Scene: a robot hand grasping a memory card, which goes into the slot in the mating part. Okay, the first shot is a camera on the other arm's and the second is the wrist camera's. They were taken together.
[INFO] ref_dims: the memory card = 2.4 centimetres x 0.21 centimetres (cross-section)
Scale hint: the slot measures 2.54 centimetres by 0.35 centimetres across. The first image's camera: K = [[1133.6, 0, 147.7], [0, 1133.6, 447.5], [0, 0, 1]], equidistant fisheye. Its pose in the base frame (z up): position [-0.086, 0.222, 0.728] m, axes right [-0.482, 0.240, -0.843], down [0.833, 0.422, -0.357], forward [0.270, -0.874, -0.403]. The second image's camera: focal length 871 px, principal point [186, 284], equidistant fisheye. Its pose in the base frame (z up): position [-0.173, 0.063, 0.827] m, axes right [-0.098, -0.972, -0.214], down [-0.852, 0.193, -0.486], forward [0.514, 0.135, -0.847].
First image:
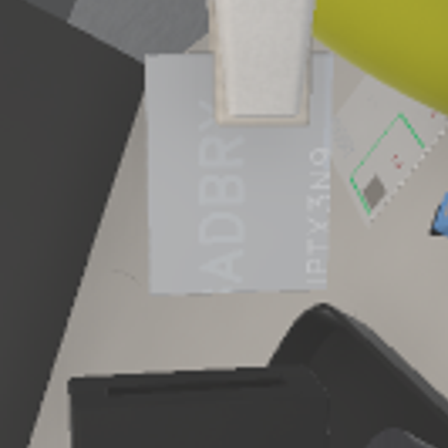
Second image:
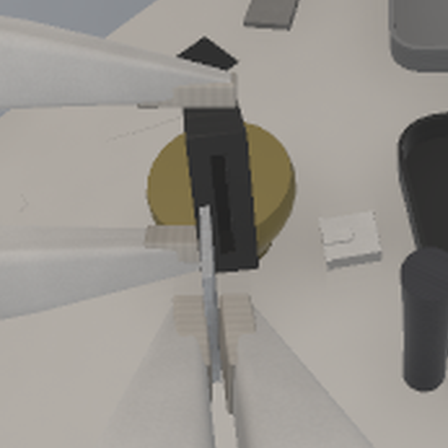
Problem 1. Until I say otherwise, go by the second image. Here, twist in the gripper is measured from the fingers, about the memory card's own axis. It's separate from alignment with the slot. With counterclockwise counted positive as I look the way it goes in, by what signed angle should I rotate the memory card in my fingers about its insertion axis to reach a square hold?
-5°
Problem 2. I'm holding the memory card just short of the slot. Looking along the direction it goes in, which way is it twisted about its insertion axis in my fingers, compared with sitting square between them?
Counterclockwise
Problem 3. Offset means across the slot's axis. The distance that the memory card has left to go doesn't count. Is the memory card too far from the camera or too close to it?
Too far from the camera, by 4.8 mm.
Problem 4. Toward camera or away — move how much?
4.8 mm toward the camera.
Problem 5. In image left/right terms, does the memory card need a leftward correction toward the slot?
No
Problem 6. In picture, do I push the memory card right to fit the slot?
Yes
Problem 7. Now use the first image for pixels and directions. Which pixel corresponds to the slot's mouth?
[196, 385]
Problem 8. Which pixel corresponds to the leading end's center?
[238, 291]
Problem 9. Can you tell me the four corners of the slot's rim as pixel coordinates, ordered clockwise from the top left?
[106, 386], [281, 376], [286, 385], [108, 395]
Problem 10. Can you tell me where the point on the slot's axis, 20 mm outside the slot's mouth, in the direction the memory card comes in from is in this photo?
[196, 248]
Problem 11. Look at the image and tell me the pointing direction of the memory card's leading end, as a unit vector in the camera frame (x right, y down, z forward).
[0.02, 0.91, 0.42]
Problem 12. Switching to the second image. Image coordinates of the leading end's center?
[209, 255]
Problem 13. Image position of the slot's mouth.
[223, 205]
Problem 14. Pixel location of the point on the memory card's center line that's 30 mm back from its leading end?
[212, 326]
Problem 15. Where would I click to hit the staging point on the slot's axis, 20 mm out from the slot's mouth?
[229, 243]
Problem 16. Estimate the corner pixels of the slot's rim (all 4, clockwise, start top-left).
[210, 156], [225, 154], [235, 252], [221, 254]
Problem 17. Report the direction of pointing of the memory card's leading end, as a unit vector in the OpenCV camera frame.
[0.00, -0.49, 0.87]
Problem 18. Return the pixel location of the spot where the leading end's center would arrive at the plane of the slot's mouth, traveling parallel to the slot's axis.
[205, 226]
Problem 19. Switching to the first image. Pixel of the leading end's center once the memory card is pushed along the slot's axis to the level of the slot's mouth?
[237, 395]
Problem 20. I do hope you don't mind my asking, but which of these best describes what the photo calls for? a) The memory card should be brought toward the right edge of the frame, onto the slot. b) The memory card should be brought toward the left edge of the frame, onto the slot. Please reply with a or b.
b
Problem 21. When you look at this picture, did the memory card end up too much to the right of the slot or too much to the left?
right
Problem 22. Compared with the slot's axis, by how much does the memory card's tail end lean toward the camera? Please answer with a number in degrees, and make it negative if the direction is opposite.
2
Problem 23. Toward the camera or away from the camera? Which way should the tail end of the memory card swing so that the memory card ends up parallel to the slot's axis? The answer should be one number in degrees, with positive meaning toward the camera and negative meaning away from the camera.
-2
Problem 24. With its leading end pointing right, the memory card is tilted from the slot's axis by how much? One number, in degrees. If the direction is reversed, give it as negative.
0
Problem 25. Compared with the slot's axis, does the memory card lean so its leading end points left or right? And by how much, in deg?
0°
